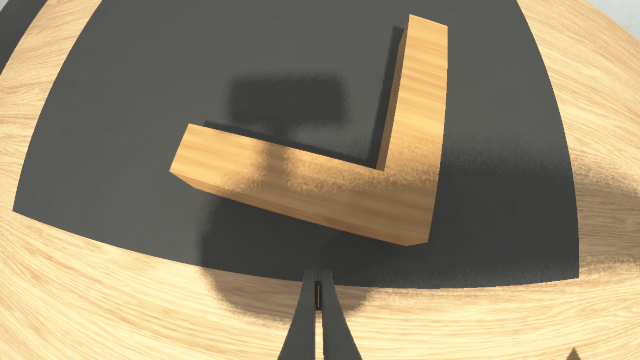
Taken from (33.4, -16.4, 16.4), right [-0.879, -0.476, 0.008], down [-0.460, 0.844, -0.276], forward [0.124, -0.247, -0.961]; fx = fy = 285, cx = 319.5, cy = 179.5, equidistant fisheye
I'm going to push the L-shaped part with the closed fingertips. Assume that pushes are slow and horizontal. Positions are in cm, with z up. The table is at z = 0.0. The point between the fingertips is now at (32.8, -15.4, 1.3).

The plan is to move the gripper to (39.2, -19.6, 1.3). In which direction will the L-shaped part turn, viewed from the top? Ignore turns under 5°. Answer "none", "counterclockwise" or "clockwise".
clockwise

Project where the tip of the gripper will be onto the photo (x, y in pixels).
(253, 158)

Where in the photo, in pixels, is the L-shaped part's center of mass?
(360, 141)

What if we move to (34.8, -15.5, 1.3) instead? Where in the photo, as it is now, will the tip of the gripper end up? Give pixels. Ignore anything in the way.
(284, 262)

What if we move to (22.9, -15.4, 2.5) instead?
(478, 355)

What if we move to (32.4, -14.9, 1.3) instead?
(319, 294)
